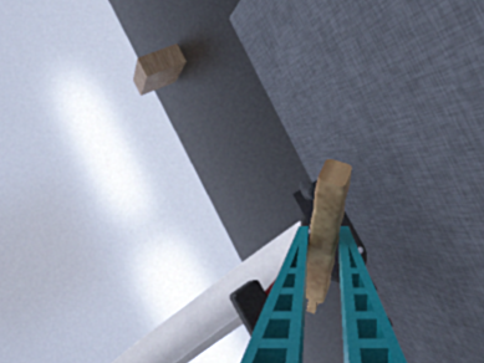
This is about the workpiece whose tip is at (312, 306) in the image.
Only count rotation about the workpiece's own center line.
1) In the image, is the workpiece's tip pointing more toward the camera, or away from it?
away

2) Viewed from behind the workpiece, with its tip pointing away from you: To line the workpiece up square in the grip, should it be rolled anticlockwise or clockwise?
anticlockwise

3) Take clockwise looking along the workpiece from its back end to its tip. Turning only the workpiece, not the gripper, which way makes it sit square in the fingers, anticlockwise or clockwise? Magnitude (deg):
18° anticlockwise

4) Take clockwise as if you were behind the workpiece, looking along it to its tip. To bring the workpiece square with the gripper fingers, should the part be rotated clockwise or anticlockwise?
anticlockwise

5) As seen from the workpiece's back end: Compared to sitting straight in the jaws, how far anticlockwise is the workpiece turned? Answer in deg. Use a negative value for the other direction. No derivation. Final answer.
-18
